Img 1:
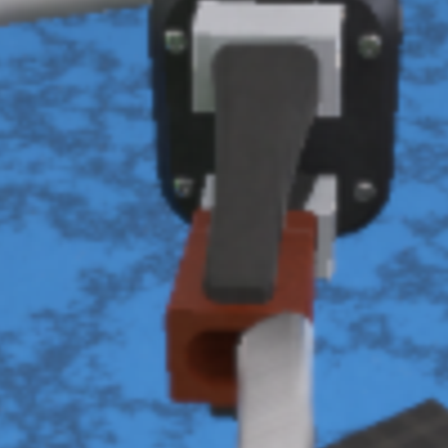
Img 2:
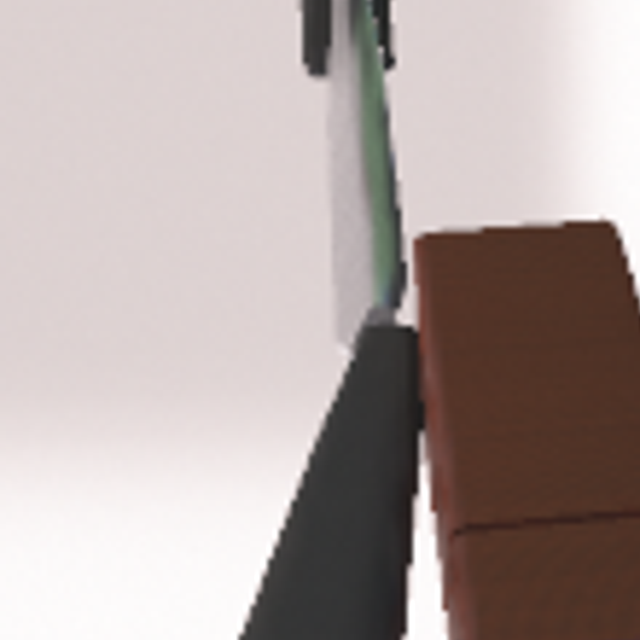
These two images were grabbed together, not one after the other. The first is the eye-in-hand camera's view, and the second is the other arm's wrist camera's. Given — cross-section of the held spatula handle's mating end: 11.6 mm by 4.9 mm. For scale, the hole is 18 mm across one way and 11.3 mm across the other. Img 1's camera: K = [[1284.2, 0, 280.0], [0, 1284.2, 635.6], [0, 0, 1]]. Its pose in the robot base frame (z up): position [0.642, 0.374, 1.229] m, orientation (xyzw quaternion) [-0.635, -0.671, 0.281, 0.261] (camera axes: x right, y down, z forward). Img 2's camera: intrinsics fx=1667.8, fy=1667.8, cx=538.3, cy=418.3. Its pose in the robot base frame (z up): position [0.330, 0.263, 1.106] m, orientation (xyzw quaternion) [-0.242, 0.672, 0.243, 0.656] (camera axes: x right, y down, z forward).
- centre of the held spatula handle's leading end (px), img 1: (275, 324)
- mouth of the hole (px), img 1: (236, 359)
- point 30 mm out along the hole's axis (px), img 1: (219, 447)
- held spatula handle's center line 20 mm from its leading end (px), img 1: (275, 385)
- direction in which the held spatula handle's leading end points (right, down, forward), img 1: [0.00, -0.63, 0.77]
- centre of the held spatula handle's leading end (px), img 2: (373, 334)
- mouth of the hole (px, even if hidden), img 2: (517, 340)
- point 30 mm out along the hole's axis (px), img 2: (482, 165)
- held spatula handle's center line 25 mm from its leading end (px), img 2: (363, 208)
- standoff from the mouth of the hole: 12.8 mm
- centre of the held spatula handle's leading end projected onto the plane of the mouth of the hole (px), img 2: (380, 417)
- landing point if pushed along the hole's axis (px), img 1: (280, 291)
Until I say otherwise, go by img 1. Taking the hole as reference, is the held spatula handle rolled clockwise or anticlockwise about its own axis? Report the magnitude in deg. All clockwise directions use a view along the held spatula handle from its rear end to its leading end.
24° anticlockwise
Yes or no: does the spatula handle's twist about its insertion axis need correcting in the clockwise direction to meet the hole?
Yes
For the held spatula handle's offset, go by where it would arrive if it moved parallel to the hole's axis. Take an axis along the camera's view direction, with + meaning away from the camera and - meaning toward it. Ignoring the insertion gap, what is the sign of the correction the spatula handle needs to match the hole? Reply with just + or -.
+
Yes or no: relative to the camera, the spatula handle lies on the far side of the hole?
No
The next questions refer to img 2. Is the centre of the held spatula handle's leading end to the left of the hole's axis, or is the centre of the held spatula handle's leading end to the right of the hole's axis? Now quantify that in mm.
13.3 mm left
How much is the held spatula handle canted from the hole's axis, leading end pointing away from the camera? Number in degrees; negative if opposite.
-3
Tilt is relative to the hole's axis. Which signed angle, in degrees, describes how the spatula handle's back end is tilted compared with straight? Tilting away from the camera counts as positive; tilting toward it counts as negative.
+3°
